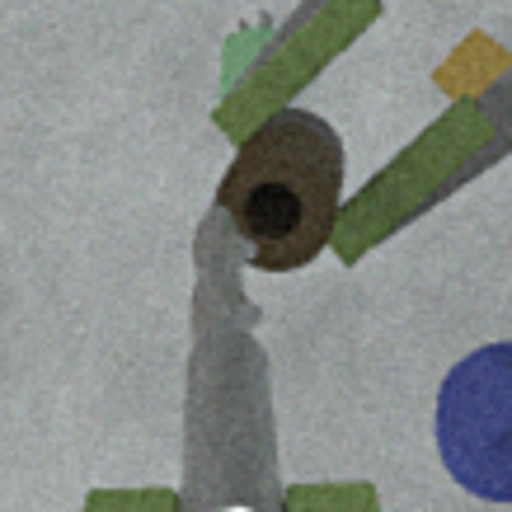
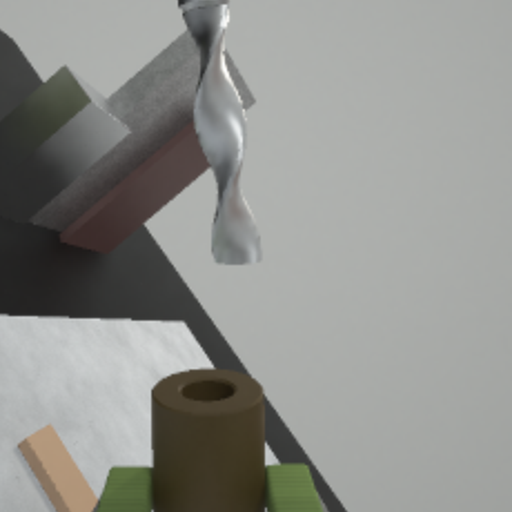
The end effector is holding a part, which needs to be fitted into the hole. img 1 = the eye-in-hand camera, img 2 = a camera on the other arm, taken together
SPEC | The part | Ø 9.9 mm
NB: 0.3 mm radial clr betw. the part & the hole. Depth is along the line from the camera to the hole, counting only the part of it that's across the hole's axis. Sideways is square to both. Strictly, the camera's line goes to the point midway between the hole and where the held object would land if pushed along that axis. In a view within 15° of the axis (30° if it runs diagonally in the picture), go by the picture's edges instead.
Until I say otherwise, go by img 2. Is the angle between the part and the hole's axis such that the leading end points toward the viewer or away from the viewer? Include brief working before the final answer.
If it were straight, the part would be seen about 80° from end-on
It's seen about 73° from end-on
Its rear end leans 80 - 73 = 7° toward the viewer, so its leading end points away from the viewer
Answer: away
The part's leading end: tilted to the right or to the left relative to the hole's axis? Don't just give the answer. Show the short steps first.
Leading end at (238, 260)
30 mm back along its center line: (218, 109)
If it were straight, that would be at (235, 108)
The difference has a component of 17.6 px to the left
At about 5.17 px/mm, that's 17.6 / 5.17 = 3.4 mm
Its rear end leans asin(3.4 / 30) = 7° that way, so its leading end points to the right
Answer: right
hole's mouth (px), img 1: (273, 212)
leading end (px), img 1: (224, 231)
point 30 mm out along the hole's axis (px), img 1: (250, 270)
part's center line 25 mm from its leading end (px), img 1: (225, 290)
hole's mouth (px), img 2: (207, 388)
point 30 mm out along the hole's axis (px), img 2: (205, 235)
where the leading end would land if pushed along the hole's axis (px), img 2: (240, 386)
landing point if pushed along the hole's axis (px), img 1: (245, 187)
